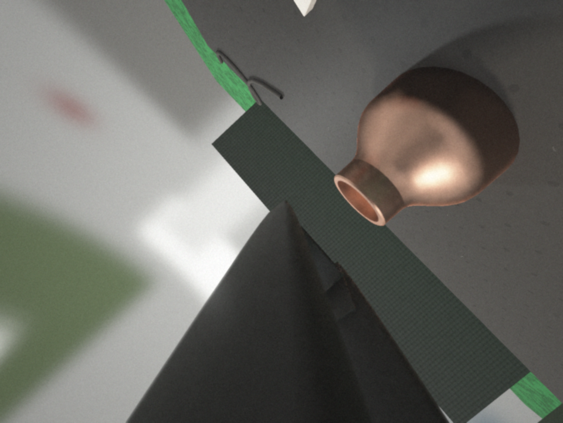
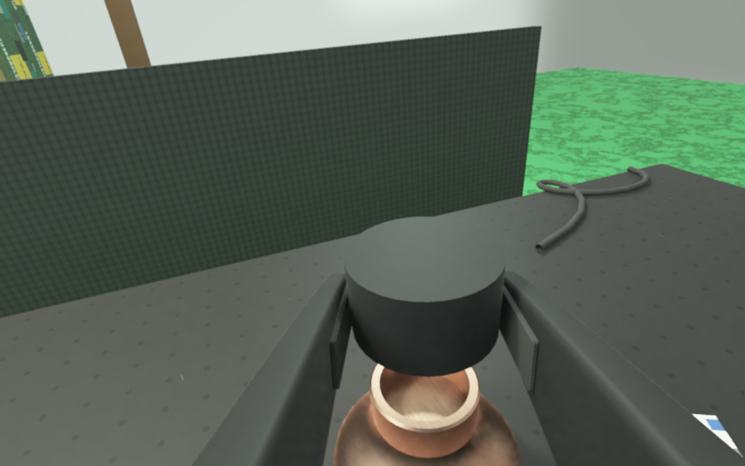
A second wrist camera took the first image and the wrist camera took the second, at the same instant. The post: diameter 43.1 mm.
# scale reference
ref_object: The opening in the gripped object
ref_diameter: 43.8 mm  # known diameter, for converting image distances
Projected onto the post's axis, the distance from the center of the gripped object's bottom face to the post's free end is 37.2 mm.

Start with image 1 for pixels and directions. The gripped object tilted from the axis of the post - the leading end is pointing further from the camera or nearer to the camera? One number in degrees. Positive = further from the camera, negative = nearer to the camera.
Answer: 0
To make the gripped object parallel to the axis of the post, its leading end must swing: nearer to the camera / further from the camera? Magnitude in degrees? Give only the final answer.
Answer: 0 deg
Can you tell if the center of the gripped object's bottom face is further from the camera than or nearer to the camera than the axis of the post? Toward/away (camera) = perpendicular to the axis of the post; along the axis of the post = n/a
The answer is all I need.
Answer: Nearer
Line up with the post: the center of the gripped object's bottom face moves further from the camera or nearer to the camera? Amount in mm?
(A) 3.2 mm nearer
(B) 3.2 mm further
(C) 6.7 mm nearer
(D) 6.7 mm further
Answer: D
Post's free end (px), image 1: (356,201)
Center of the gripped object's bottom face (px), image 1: (316,243)
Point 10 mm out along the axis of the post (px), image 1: (345,211)
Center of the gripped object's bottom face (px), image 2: (423,320)
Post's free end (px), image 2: (423,381)
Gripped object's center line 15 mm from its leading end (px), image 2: (423,283)
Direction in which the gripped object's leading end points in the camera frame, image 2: [0.07, 0.88, 0.48]
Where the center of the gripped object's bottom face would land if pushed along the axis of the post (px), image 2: (425,396)
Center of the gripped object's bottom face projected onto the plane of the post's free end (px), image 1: (362,202)
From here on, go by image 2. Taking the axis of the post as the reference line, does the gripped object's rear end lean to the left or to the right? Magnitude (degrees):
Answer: 0 deg
